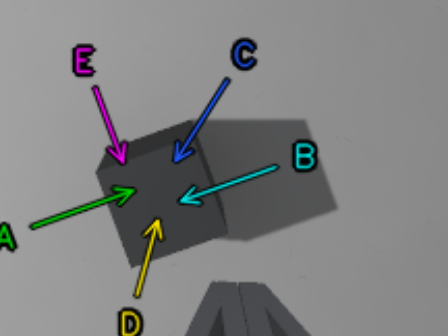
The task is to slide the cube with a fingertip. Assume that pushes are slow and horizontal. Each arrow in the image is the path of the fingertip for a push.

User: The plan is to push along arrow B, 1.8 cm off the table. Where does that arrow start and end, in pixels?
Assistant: From [276, 167] to [181, 200]

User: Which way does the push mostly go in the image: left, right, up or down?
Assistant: left

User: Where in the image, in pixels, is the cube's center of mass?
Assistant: [163, 188]

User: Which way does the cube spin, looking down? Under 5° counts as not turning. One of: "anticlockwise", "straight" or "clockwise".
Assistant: clockwise
